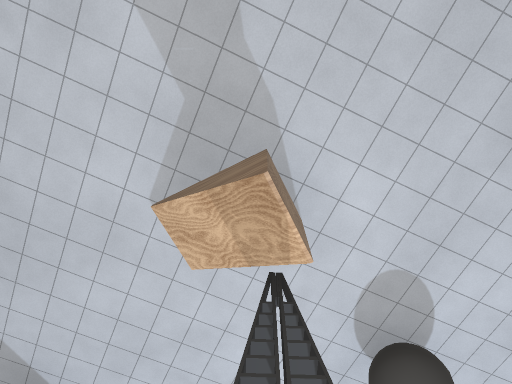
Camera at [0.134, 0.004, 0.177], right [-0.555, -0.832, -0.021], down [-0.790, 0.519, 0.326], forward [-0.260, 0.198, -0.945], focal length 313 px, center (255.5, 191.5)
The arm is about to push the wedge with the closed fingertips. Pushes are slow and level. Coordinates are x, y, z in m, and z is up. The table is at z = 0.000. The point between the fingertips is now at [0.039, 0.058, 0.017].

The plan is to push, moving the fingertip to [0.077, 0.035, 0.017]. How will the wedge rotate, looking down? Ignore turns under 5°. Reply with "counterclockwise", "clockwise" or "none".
counterclockwise

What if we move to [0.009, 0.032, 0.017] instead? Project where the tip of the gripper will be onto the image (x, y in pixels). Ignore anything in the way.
[337, 292]
